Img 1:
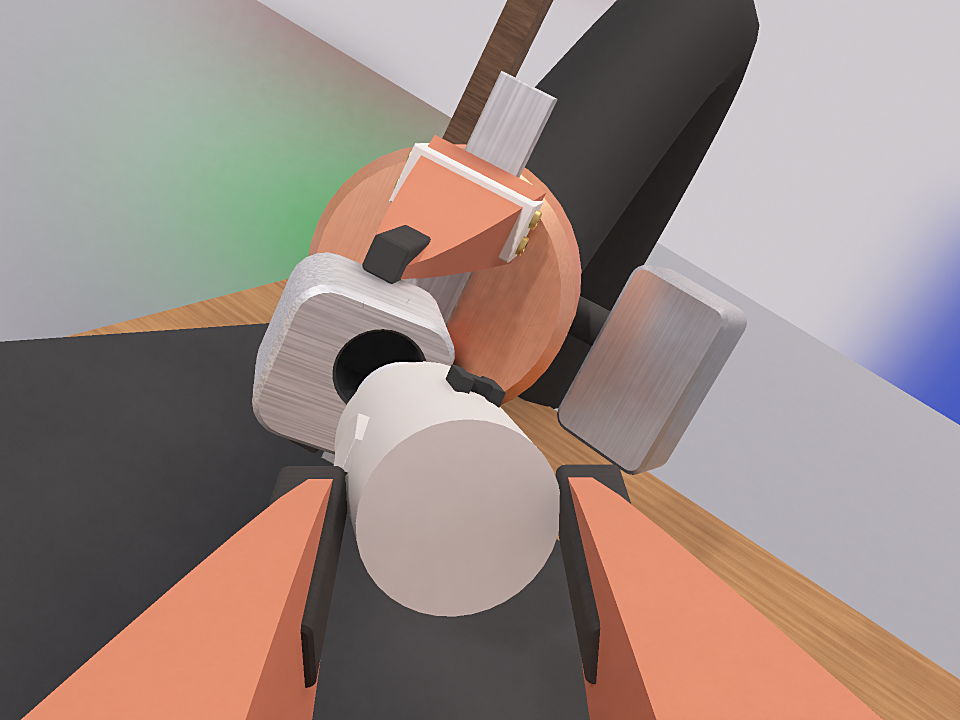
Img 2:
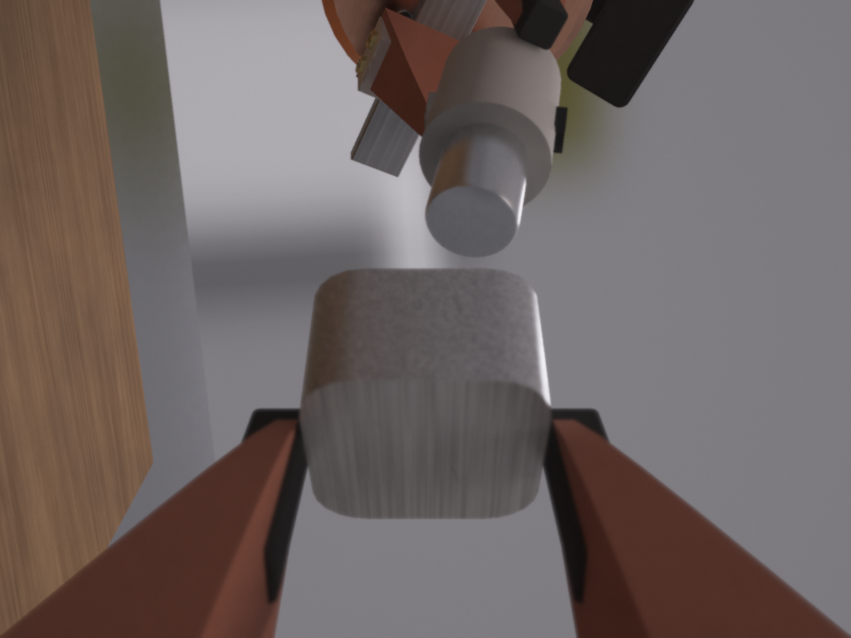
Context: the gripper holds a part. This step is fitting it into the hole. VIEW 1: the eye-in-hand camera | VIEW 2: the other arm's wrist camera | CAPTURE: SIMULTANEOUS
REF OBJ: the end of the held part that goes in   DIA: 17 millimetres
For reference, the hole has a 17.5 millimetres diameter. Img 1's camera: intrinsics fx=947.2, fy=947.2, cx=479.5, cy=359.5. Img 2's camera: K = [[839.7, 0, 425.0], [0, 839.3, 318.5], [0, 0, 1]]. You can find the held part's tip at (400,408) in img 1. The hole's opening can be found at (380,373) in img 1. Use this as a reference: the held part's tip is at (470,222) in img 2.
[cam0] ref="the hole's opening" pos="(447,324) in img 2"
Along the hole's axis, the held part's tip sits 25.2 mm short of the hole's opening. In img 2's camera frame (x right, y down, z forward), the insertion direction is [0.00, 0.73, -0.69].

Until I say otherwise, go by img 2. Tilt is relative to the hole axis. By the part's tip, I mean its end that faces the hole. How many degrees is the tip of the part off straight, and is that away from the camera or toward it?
1.5°, toward the camera
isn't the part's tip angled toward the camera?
yes
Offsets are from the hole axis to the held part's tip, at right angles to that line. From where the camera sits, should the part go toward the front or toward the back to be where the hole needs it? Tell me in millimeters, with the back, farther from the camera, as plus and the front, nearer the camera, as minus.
-1 mm
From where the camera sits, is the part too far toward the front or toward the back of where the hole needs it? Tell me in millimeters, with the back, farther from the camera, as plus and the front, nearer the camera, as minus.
+1 mm
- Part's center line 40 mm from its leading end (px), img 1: (446,493)
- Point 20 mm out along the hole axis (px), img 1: (389,418)
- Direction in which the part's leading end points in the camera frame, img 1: [-0.23, -0.23, 0.95]
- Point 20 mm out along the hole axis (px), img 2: (445,240)
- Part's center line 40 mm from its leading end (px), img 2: (496,104)
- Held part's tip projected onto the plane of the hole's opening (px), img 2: (476,325)
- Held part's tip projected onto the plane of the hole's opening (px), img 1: (388,353)
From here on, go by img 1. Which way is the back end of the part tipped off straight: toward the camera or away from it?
The back end is tipped toward the camera.
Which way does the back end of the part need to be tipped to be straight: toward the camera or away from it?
The back end needs to be tipped away from the camera.
